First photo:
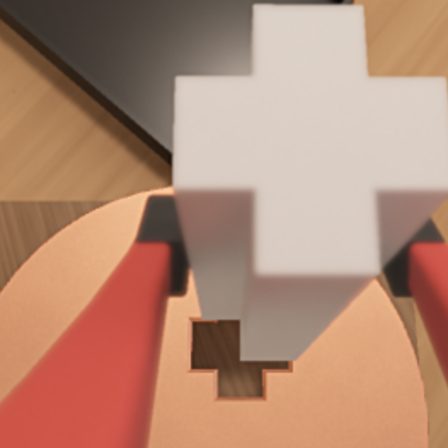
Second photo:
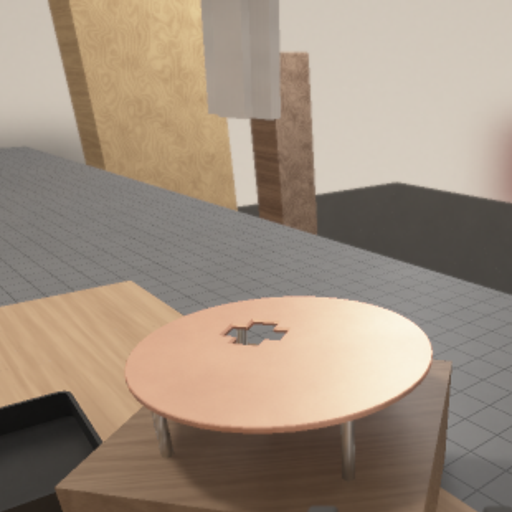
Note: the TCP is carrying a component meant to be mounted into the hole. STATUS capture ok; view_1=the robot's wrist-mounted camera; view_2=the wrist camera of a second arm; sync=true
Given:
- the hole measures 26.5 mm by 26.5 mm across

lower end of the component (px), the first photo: (267, 290)
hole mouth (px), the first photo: (239, 344)
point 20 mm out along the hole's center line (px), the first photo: (240, 331)
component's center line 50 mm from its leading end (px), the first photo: (281, 240)
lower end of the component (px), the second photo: (244, 115)
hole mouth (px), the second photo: (255, 331)
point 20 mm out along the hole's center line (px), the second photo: (250, 288)
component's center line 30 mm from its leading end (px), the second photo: (241, 21)
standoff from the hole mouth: 86.3 mm
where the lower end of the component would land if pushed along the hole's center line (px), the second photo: (266, 328)
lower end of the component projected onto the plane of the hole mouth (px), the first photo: (256, 358)
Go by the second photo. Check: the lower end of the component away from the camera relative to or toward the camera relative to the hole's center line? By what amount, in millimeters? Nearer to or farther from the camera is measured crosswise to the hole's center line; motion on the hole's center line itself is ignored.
away, 2.7 mm
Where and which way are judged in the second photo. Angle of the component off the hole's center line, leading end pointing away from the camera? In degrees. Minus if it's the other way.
1
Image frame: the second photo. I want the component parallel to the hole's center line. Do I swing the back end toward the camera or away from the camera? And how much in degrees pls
away, 1°
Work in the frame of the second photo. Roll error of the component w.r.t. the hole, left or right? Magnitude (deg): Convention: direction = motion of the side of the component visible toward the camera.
0°
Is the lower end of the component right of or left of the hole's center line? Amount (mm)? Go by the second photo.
right, 5.1 mm
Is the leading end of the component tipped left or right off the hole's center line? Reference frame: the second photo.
left
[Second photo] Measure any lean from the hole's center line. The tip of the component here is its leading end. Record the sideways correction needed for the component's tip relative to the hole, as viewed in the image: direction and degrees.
Right, 4°
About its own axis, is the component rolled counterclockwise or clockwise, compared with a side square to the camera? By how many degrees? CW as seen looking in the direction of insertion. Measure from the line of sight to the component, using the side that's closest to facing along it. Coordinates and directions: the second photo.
clockwise, 23°
